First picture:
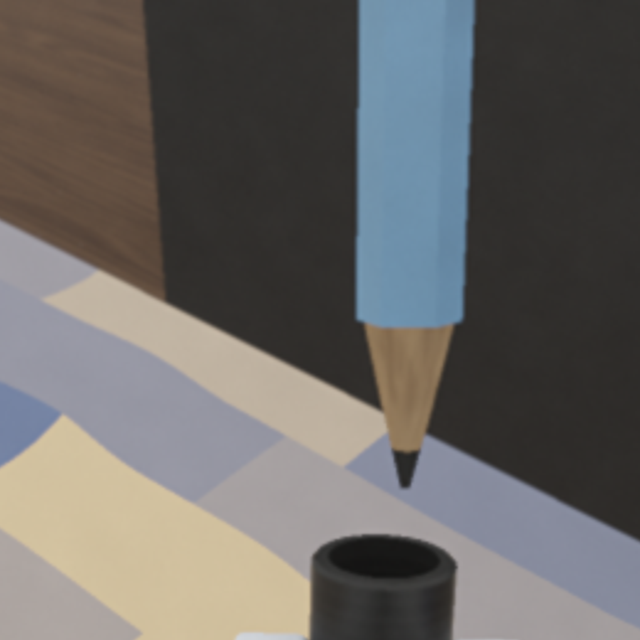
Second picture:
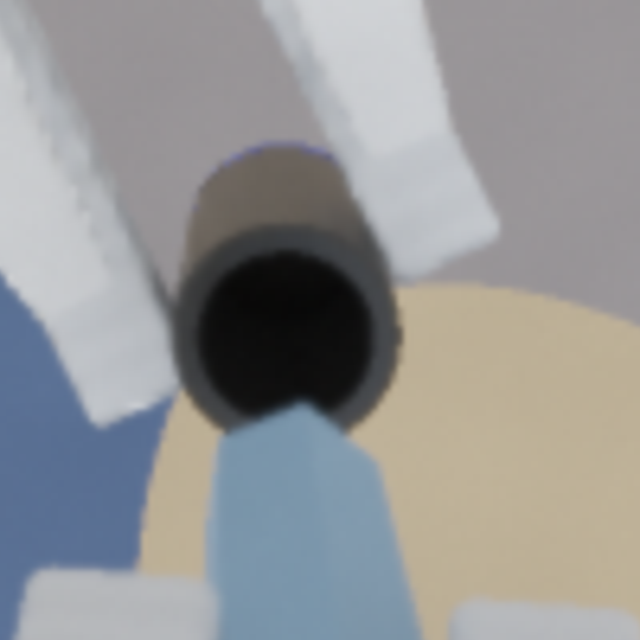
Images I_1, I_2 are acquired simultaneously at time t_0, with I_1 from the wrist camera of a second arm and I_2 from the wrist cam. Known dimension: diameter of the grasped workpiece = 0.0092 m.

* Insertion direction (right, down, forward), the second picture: [0.03, -0.15, 0.99]
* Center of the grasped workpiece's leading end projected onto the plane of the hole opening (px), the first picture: (402, 545)
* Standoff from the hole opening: 5.7 mm
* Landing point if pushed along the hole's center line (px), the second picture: (283, 403)
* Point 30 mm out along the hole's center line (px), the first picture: (399, 217)
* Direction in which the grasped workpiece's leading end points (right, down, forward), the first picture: [0.00, 0.96, 0.29]
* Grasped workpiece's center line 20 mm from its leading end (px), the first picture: (410, 267)
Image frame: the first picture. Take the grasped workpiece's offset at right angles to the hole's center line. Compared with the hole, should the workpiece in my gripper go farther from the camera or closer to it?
It should go closer to the camera.
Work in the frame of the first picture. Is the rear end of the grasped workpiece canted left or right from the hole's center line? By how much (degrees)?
1.5 degrees left
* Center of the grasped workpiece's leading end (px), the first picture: (405, 487)
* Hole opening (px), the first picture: (384, 557)
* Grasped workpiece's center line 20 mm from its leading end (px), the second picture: (293, 518)
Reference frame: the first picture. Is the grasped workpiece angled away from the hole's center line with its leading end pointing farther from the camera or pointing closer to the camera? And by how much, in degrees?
0.4 degrees farther
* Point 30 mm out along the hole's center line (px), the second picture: (288, 471)
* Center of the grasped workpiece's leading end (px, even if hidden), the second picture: (283, 426)
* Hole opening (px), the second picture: (285, 338)
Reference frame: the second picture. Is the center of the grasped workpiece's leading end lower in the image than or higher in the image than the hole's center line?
Lower
